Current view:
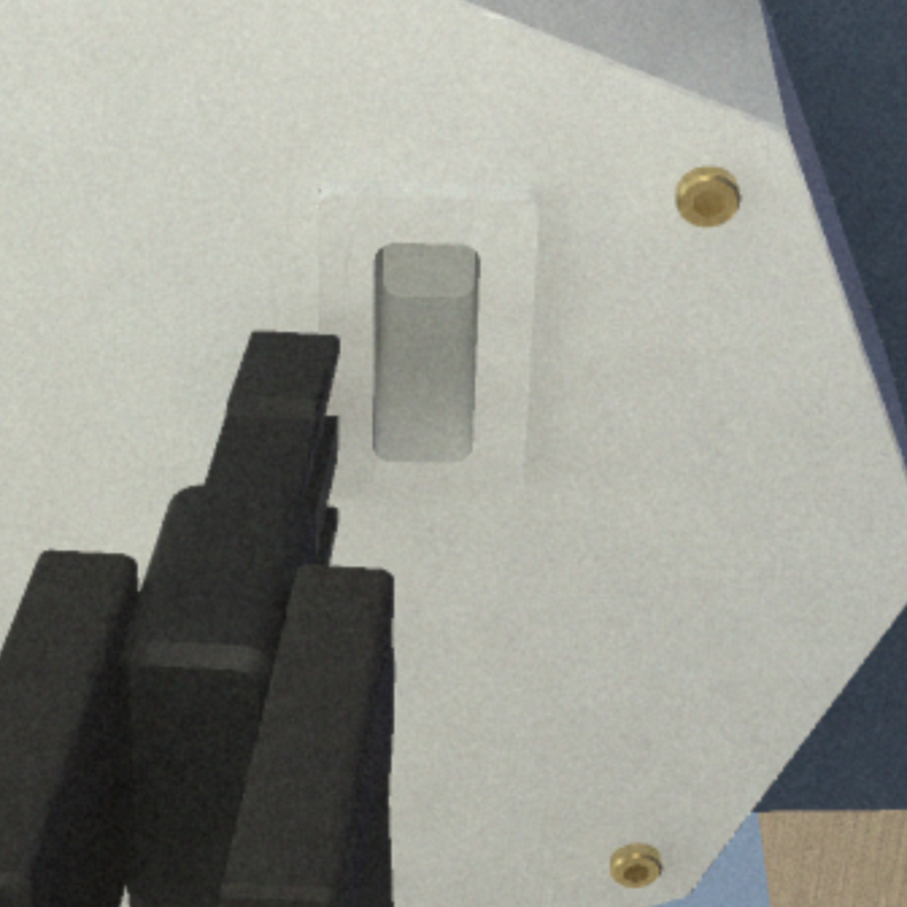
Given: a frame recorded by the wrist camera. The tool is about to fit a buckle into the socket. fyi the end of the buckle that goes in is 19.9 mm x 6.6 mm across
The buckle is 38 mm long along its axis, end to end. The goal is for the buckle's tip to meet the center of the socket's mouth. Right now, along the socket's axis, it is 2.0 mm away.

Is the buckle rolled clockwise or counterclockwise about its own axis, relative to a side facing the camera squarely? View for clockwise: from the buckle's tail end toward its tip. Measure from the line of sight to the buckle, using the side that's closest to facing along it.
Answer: Counterclockwise
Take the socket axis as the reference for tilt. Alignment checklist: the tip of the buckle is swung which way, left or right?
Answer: right
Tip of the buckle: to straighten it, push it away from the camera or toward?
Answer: Toward
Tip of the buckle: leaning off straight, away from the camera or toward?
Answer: Away
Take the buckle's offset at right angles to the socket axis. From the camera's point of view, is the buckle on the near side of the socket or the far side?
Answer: The far side.
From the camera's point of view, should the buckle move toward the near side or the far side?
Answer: Toward the near side.
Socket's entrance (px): (425, 356)
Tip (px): (295, 430)
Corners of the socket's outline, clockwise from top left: (374, 242), (481, 244), (472, 462), (372, 461)
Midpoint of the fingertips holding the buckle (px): (221, 689)
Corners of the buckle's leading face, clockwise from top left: (250, 329), (339, 335), (338, 527), (253, 522)
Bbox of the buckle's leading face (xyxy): [250, 329, 339, 527]
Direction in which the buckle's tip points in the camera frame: [-0.02, -0.47, 0.88]
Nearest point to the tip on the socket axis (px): (424, 373)
